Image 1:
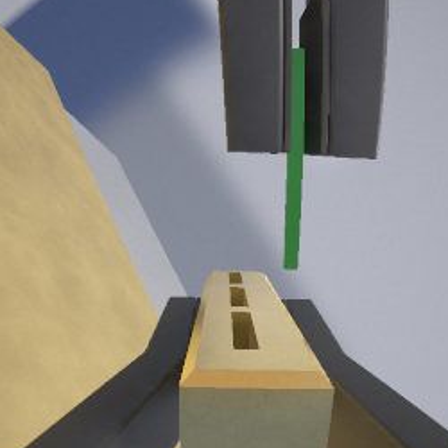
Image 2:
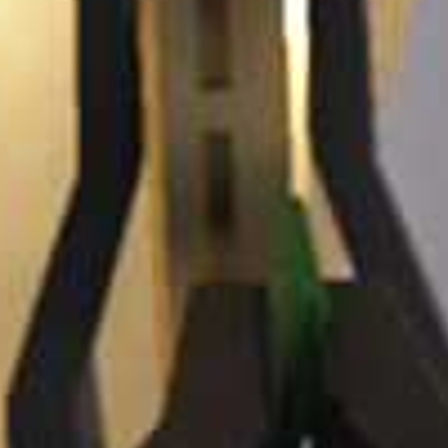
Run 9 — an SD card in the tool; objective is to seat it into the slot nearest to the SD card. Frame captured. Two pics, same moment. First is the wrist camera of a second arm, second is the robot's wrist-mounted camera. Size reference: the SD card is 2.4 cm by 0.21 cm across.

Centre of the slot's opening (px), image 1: (243, 327)
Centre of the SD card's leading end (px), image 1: (289, 252)
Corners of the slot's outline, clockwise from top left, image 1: (231, 311), (250, 312), (259, 349), (233, 349)
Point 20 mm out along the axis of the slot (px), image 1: (246, 220)
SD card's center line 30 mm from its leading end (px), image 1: (295, 77)
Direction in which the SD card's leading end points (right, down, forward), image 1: [-0.01, 0.93, 0.37]
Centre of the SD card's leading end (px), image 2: (282, 285)
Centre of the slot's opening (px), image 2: (221, 225)
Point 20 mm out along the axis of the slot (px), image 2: (221, 261)
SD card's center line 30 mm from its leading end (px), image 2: (298, 400)
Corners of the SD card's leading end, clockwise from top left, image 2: (285, 192), (302, 194), (279, 371), (262, 370)
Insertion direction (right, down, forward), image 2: [-0.01, -0.33, 0.94]
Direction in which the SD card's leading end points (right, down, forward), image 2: [-0.01, -0.44, 0.90]
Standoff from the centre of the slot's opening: 15 mm
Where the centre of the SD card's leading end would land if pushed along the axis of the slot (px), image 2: (275, 256)
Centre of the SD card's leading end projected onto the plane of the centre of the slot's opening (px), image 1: (285, 335)

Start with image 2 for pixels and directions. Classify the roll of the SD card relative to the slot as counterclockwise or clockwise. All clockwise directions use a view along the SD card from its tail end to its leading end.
Clockwise

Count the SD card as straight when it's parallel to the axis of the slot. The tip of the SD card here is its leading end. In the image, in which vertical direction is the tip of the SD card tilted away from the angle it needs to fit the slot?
Up

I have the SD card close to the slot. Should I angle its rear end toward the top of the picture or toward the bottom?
Top

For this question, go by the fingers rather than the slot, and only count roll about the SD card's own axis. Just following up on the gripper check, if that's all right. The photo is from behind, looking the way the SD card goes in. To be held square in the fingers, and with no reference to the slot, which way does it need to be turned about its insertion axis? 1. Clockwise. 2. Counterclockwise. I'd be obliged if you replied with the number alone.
2

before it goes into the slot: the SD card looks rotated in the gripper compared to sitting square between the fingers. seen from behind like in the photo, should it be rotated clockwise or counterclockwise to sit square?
counterclockwise

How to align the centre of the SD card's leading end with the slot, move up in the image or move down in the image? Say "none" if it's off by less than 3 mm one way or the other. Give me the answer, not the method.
Up

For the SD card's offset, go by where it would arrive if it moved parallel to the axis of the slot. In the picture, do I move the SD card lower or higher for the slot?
Move it higher in the picture.

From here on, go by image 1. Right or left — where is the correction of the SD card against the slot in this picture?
Left

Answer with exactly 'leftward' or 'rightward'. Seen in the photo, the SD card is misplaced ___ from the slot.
rightward
